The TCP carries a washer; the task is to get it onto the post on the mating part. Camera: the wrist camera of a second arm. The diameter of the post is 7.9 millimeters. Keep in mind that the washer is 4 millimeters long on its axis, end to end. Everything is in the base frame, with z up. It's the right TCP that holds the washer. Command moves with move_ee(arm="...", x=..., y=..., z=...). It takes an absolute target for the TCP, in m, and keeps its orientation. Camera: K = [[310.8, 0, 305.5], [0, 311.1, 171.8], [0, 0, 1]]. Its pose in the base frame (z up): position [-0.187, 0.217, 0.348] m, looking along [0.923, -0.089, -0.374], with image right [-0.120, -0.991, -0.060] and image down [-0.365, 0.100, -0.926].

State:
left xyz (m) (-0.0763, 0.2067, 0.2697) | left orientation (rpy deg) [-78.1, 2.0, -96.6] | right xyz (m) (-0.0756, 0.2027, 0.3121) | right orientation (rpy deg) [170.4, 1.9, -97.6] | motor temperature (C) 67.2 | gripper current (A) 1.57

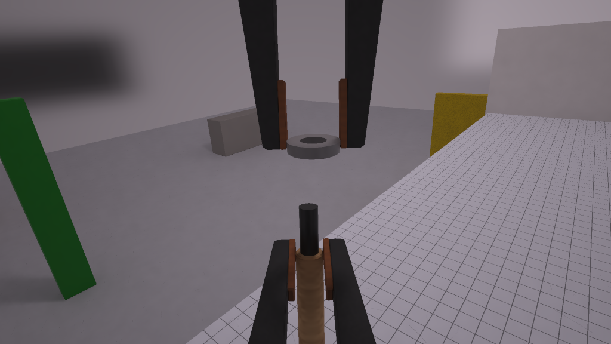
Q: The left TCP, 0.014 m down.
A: move_ee(arm="left", x=-0.0763, y=0.2067, z=0.2557)
